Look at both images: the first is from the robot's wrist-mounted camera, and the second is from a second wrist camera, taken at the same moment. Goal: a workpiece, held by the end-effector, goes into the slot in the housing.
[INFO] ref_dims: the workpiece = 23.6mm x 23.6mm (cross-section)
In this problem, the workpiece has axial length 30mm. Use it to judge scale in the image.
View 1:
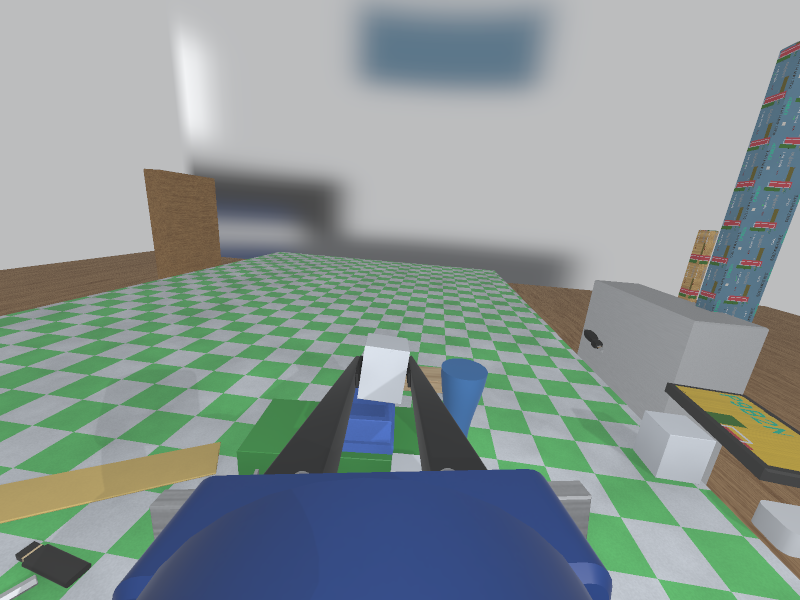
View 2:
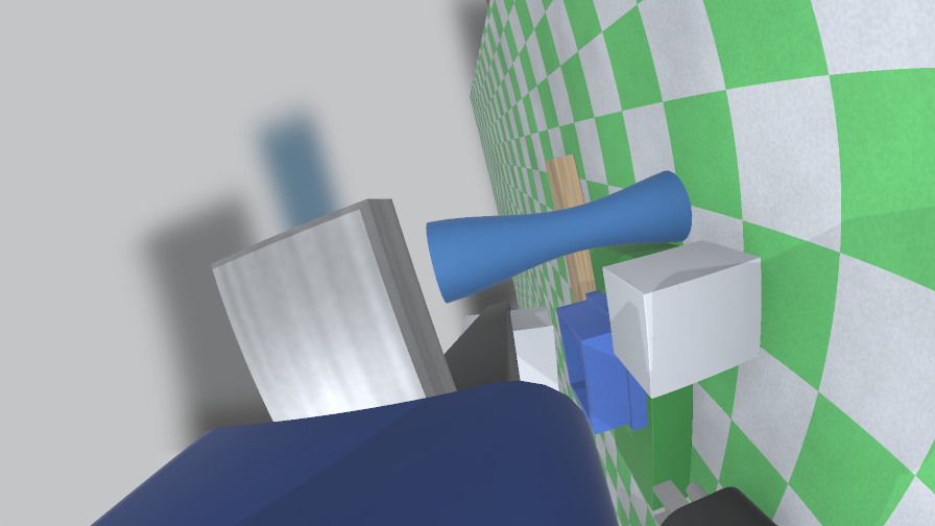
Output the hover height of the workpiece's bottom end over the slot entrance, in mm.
6 mm
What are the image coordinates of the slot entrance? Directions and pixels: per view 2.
[574, 367]
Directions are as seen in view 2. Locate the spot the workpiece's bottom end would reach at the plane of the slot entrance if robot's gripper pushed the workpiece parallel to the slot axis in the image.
[570, 342]
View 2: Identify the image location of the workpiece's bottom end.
[552, 347]
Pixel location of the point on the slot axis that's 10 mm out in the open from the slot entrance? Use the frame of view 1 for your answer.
[362, 384]
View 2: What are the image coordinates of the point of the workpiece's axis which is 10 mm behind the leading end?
[524, 350]
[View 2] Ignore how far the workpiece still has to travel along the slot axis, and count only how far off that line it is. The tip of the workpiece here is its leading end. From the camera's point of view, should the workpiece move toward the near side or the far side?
Toward the far side.
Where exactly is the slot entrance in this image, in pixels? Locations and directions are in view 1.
[361, 400]
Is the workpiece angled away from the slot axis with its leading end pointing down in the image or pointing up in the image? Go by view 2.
down
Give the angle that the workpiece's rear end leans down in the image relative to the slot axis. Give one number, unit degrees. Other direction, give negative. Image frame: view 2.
-7
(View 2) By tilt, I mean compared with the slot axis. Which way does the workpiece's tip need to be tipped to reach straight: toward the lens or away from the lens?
Away from the lens, by 2°.
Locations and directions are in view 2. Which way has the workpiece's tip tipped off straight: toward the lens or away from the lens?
Toward the lens, by 2°.
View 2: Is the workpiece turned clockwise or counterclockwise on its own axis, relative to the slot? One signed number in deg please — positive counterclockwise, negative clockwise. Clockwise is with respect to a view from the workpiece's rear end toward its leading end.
2
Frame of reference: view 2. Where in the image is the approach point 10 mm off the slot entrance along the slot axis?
[547, 375]
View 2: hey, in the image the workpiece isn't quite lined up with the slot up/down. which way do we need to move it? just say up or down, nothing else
down
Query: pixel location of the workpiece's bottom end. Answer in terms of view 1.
[379, 391]
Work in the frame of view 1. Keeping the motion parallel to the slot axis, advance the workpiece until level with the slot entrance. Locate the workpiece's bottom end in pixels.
[379, 401]
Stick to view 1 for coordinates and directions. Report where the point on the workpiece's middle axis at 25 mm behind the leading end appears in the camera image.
[386, 350]
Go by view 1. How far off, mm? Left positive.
-10 mm
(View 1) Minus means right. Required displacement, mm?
10 mm
